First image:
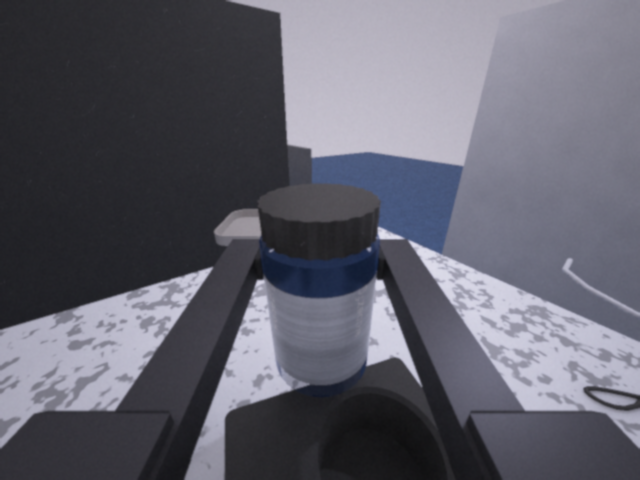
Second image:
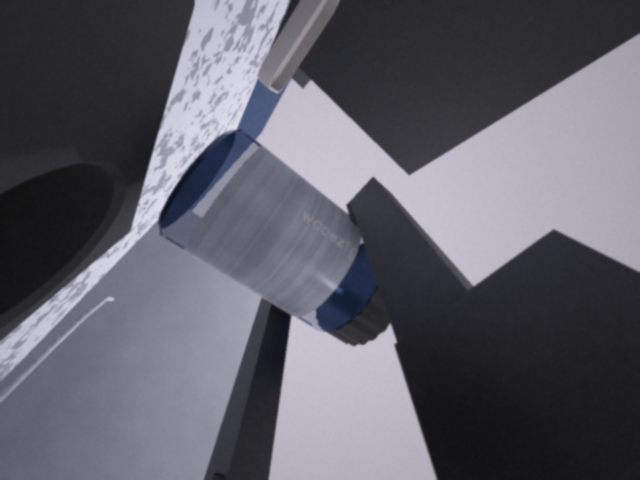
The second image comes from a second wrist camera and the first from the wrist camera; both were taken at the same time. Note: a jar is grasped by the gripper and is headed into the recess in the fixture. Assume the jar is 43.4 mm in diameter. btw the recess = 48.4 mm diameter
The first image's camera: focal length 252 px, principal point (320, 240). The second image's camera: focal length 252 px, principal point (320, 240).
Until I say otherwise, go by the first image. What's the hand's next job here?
Move the jar 2.82 cm right and 2.89 cm toward the camera. Then guide it straight in.
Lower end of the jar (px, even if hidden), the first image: (321, 354)
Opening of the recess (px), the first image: (380, 452)
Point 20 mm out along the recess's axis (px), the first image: (386, 422)
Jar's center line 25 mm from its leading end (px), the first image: (320, 314)
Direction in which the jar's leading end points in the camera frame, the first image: [0.01, 0.89, 0.45]
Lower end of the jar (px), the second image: (199, 180)
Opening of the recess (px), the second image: (37, 255)
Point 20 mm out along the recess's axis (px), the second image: (125, 299)
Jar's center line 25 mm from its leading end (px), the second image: (263, 224)
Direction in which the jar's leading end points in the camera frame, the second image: [-0.77, -0.57, -0.29]
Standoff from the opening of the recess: 1.33 cm
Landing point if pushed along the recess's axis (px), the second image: (161, 152)
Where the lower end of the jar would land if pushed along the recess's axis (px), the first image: (321, 372)
